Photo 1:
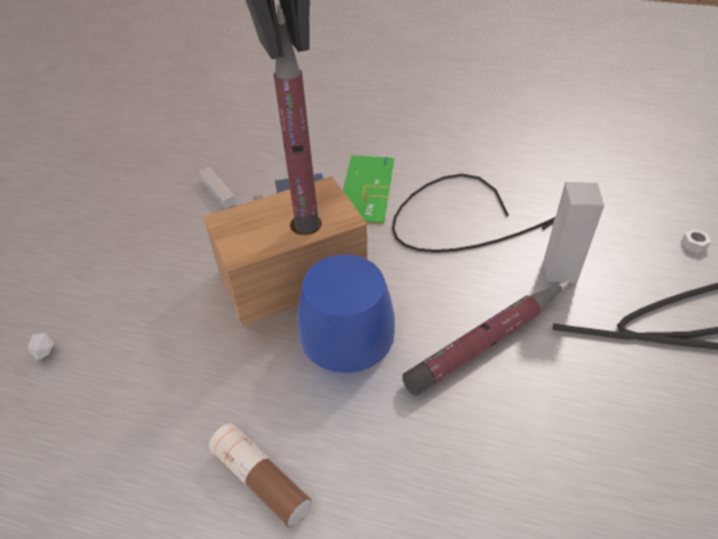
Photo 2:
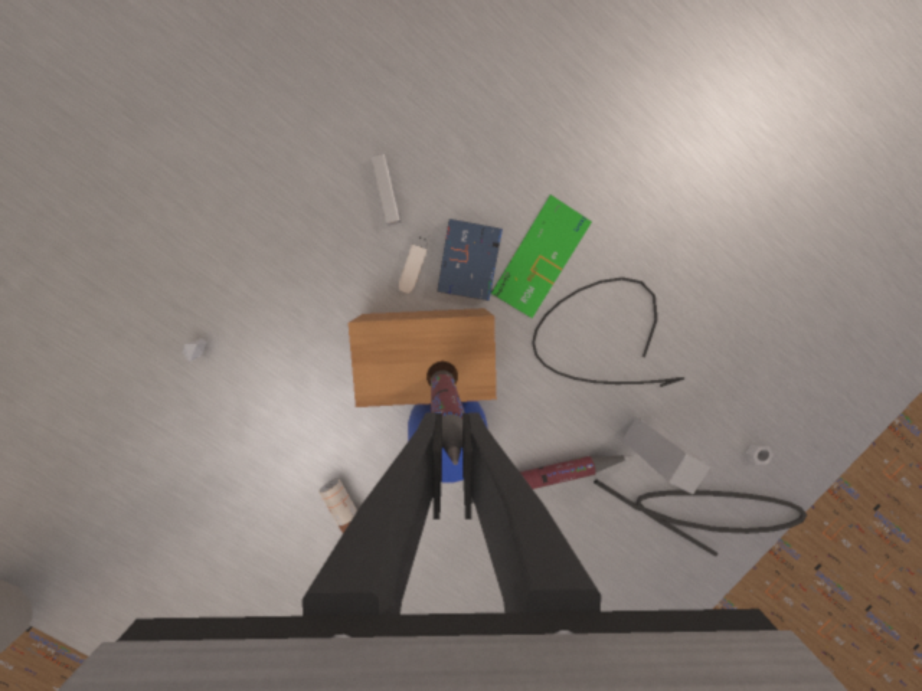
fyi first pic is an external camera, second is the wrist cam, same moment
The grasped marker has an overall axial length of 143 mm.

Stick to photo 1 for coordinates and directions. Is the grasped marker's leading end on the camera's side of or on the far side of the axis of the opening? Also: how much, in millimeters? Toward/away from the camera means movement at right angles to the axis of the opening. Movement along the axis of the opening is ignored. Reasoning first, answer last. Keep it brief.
Photo 1: leading end at (307, 226), opening at (305, 224)
Photo 2: leading end at (442, 381), opening at (442, 376)
Let g be the gap along the axis, d the offset away from photo 1's camera, and s the offset to the right in photo 1
s ≈ 0.9 mm
In photo 1 it looks -1.8 mm out along the axis: 0.74 g + 0.67 d = -1.8
In photo 2 it looks 3.6 mm out along the axis: 0.25 g - 0.92 d + 0.31 s = 3.6
Solving: g = 0.7 mm, d = -3.4 mm
Answer: 3.4 mm to the camera's side
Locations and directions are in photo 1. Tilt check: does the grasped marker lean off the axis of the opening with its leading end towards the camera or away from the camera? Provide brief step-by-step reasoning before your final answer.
If it were straight, the grasped marker would be seen about 48° from end-on
It's seen about 52° from end-on
Its rear end leans 52 - 48 = 4° away from the camera, so its leading end points towards the camera
Answer: Towards
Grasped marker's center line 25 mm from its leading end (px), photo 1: (303, 195)
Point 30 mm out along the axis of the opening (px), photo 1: (301, 188)
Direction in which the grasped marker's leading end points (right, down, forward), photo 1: [0.04, 0.74, 0.67]
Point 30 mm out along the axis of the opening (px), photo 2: (443, 389)
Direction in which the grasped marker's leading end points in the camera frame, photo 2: [-0.07, -0.11, 0.99]
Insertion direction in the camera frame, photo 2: [-0.06, -0.18, 0.98]
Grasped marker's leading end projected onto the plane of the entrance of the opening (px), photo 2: (442, 381)
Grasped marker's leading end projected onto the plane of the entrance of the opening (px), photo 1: (307, 227)
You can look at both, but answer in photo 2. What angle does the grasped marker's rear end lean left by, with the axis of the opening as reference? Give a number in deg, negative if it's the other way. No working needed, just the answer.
-1
